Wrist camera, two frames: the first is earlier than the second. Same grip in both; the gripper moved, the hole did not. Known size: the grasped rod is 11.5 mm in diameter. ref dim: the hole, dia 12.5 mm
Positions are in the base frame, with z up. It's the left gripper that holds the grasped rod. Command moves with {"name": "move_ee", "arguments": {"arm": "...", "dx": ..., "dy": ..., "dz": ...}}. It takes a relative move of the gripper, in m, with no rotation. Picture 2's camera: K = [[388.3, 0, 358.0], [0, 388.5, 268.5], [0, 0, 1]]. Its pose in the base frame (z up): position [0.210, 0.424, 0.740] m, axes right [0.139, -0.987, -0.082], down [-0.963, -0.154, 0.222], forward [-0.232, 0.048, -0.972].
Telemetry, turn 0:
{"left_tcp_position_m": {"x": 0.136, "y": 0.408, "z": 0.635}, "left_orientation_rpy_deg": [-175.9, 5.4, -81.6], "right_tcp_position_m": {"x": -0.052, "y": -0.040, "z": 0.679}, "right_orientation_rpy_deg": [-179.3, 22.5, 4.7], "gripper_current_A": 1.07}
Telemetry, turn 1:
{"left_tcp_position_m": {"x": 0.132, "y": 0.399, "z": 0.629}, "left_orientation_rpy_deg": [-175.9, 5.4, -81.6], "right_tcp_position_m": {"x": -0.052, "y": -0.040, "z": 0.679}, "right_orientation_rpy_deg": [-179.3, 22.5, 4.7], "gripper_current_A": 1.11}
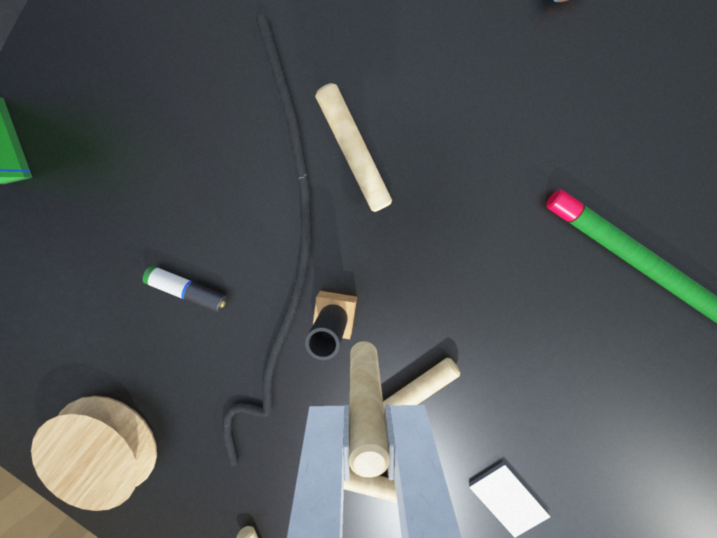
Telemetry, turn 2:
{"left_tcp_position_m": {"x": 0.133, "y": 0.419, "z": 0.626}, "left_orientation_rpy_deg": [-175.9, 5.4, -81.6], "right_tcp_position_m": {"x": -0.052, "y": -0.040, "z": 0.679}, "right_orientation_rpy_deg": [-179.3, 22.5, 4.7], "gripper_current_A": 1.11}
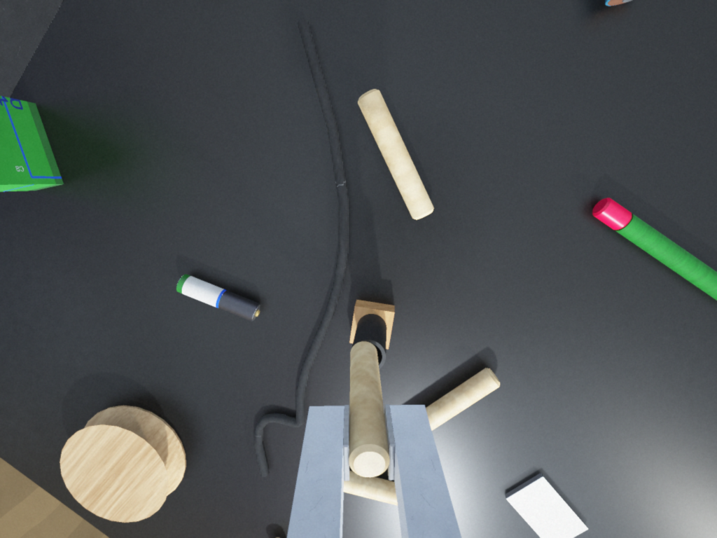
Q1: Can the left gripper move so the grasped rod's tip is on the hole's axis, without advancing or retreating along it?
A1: {"name": "move_ee", "arguments": {"arm": "left", "dx": -0.002, "dy": -0.002, "dz": 0.000}}

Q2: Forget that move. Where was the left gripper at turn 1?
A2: {"x": 0.132, "y": 0.399, "z": 0.629}
